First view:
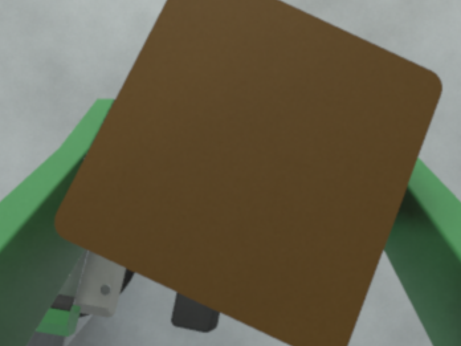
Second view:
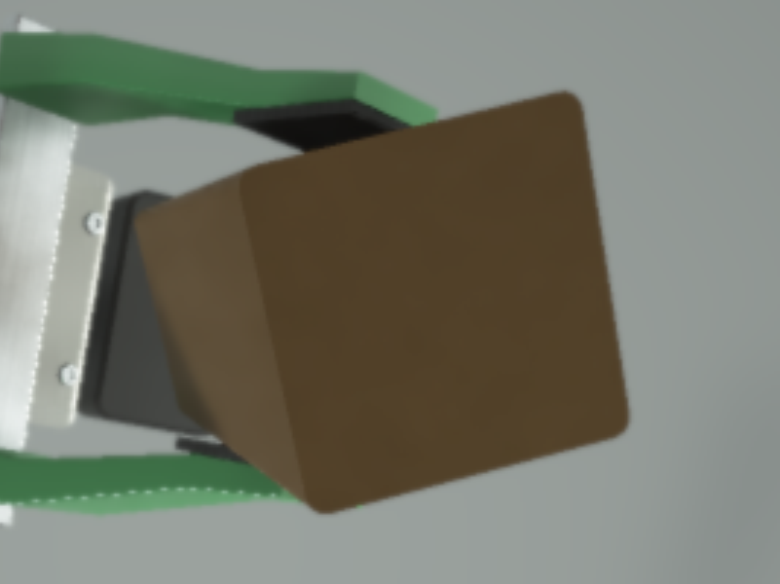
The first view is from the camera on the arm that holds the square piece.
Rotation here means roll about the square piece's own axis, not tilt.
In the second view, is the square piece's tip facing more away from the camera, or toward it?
Toward

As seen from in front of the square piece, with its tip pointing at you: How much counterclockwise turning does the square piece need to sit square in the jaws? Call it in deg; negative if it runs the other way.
-24
